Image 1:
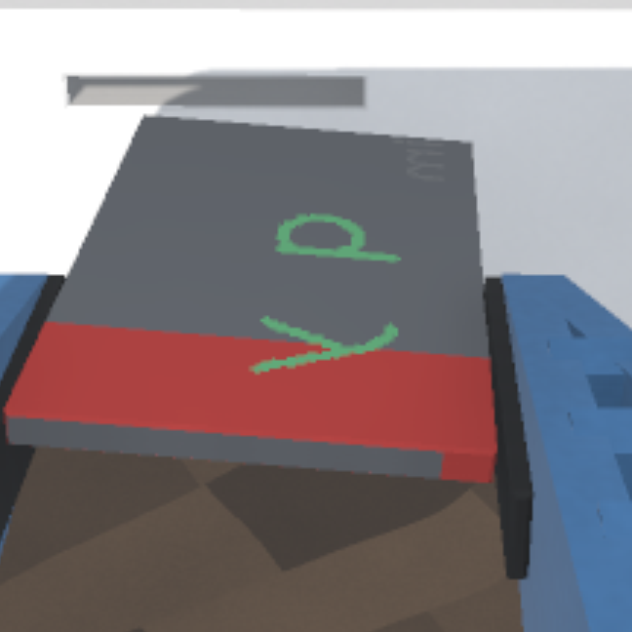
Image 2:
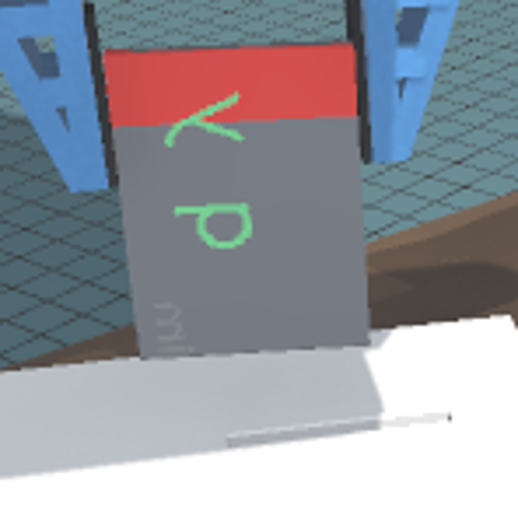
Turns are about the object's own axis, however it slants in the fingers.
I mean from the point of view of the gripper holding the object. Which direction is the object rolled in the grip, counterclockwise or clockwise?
clockwise
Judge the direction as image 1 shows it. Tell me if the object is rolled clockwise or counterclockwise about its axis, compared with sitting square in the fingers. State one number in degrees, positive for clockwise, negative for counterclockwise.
4.5
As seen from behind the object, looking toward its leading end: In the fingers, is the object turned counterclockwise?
no
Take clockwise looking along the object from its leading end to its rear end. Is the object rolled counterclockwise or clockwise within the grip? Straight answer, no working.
counterclockwise
